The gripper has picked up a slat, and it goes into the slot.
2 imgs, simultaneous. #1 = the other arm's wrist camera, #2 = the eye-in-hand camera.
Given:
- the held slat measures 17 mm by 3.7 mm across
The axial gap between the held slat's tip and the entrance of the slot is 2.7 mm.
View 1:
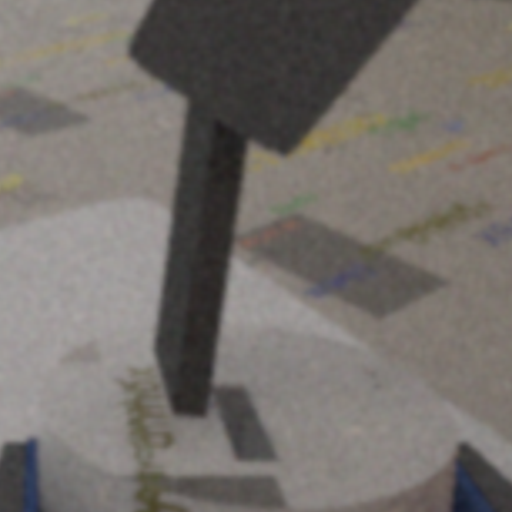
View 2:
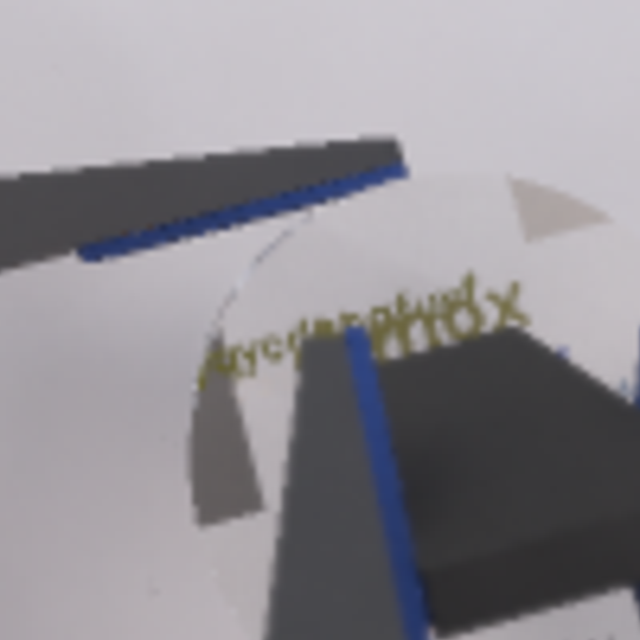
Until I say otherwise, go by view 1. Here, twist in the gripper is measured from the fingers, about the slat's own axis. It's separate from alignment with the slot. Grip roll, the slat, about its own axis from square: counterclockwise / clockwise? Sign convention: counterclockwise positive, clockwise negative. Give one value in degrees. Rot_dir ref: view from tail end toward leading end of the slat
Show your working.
Across its leading end, its midline runs from x=161, y=381 to x=193, y=384
Square in the fingers, that would run from x=161, y=379 to x=193, y=386
So it's rolled about 14° counterclockwise
Answer: 14

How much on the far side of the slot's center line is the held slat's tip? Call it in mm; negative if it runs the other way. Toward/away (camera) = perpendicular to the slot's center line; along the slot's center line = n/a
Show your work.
Leading end at x=177, y=382, slot at x=241, y=418
Gap along the axis ≈ 2.7 mm
Pushed straight in, it lands at x=176, y=405
Its miss has a component of 8.1 px away from the camera
Scale that way ≈ 4.1 px/mm
Offset = 8.1 / 4.1 = 2.0 mm
Answer: 2.0
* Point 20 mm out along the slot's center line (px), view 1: x=250, y=241
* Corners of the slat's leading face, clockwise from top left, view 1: x=152, y=351, x=182, y=354, x=206, y=419, x=171, y=416
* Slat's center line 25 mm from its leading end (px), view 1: x=209, y=163
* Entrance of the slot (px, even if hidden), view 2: x=401, y=462
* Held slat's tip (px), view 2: x=421, y=373
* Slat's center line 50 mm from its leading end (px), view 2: x=560, y=524
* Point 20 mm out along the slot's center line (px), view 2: x=431, y=493
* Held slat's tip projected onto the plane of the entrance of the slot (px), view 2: x=417, y=371

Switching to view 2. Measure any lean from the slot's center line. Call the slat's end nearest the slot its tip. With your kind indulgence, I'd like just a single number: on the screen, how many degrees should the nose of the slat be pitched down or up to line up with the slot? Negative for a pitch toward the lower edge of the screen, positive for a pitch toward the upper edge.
-6°

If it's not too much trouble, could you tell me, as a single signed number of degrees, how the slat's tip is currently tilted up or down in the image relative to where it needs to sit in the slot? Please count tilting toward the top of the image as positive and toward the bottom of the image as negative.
+6°

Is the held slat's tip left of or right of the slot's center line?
Right

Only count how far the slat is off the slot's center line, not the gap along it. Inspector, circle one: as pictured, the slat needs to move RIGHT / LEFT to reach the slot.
Left
